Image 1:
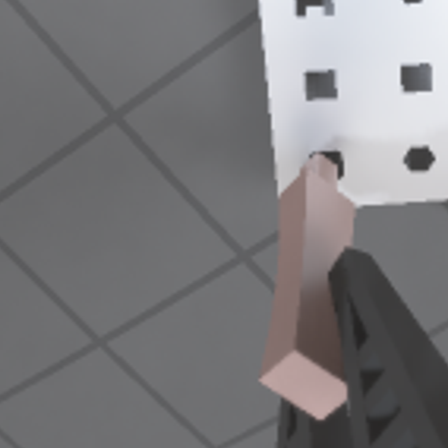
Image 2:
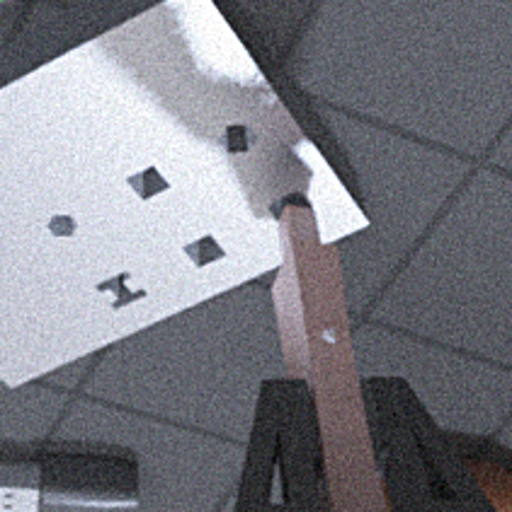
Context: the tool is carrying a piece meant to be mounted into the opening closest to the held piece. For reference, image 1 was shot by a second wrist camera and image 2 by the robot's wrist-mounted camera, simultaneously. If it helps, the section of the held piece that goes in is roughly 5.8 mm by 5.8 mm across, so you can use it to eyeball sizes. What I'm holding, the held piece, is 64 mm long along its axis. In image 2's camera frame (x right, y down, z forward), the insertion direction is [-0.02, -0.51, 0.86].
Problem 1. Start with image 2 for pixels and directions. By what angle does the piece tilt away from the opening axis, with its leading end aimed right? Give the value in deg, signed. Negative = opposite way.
0
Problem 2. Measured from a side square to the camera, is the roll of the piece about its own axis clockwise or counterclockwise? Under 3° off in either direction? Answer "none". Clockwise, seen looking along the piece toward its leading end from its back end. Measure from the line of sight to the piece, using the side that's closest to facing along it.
Clockwise
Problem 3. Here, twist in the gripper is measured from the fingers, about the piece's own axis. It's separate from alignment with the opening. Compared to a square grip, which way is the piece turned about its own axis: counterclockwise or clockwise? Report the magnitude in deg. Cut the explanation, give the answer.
12° clockwise
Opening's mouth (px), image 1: [326, 165]
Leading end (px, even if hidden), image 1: [319, 166]
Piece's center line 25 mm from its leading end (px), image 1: [315, 238]
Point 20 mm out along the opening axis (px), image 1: [327, 221]
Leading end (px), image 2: [296, 216]
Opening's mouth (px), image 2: [291, 210]
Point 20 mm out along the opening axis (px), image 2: [304, 296]
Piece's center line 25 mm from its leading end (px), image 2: [314, 330]
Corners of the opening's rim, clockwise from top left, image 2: [266, 205], [299, 190], [317, 214], [284, 229]
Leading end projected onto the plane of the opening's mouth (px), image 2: [295, 215]
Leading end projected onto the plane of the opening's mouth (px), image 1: [319, 166]
